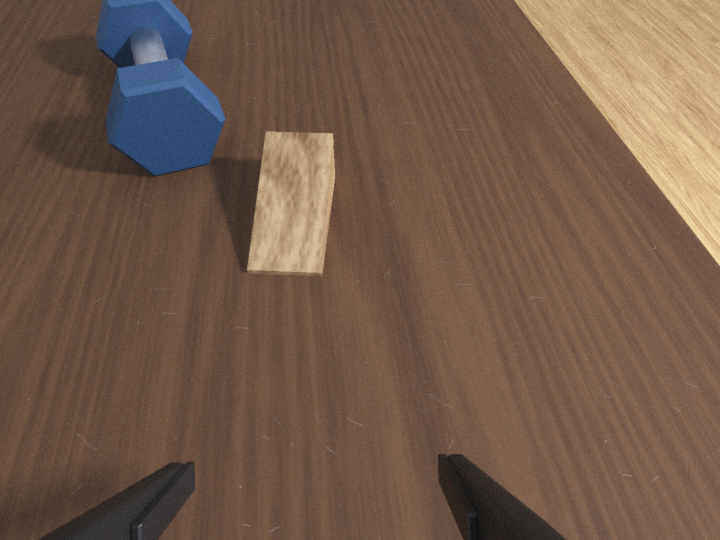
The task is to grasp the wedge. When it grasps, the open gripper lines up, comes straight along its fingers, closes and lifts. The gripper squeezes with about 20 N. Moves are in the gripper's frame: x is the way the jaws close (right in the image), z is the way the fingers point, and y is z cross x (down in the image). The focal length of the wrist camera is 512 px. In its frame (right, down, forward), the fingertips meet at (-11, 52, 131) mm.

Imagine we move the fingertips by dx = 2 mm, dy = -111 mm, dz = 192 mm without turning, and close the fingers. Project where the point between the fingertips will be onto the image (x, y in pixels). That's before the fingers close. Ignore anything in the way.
(337, 181)

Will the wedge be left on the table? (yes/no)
yes

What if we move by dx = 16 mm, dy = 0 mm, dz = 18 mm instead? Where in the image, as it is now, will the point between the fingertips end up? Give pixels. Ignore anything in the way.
(376, 446)

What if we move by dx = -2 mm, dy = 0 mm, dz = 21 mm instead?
(314, 444)
